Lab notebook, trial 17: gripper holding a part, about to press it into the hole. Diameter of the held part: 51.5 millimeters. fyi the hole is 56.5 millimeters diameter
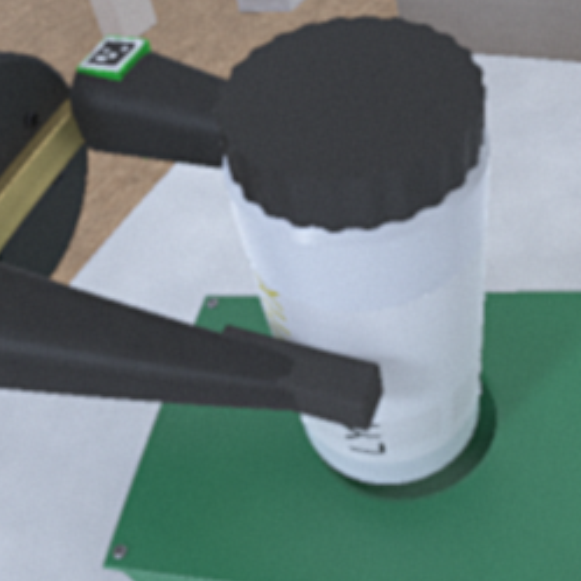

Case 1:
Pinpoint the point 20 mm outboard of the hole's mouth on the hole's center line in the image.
[397, 380]

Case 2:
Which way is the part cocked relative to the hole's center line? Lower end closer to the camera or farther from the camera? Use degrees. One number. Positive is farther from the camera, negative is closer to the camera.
9.5

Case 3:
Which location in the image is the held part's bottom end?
[390, 405]

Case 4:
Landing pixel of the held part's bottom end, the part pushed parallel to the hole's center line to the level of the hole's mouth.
[399, 436]

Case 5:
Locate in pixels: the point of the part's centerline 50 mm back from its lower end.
[375, 304]

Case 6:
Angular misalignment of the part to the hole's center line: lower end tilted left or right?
left

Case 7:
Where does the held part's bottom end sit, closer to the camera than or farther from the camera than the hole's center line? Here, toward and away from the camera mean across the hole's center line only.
closer

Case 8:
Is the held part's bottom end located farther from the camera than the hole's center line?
no

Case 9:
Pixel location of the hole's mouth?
[407, 419]

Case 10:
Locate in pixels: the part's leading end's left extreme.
[312, 424]

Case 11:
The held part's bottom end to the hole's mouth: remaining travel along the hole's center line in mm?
16 mm

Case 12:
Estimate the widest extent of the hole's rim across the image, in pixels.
178 px

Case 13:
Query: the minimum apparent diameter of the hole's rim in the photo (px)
141 px

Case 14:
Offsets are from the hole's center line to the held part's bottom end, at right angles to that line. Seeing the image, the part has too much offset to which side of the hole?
The left
